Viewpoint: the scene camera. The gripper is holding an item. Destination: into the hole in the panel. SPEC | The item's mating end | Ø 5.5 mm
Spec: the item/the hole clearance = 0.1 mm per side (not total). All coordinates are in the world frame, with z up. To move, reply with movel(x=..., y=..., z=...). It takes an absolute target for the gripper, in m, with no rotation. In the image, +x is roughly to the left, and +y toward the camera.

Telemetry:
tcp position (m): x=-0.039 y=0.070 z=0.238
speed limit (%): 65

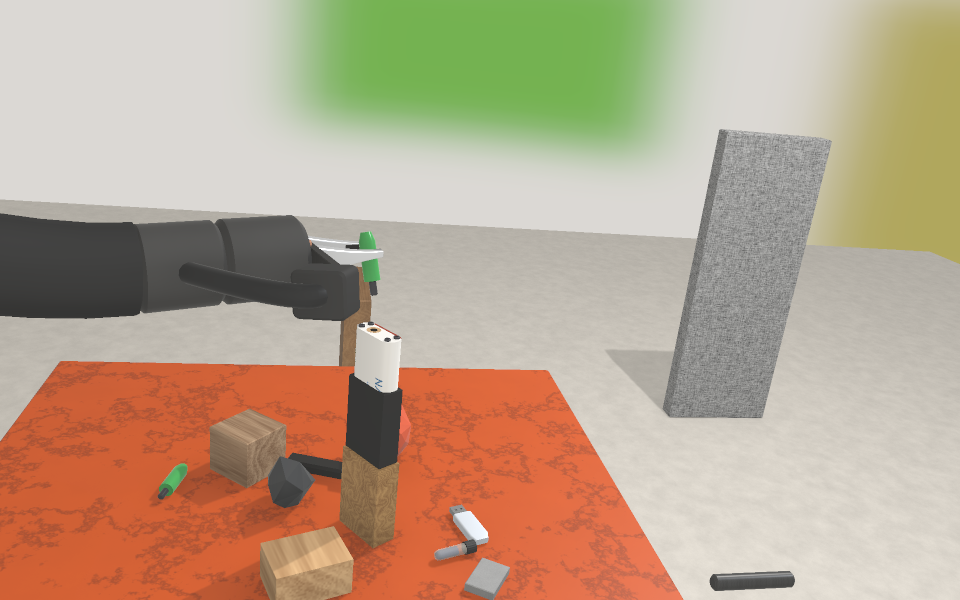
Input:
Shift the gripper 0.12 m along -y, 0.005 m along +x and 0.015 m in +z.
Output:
movel(x=-0.034, y=-0.050, z=0.253)
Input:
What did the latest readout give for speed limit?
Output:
65%
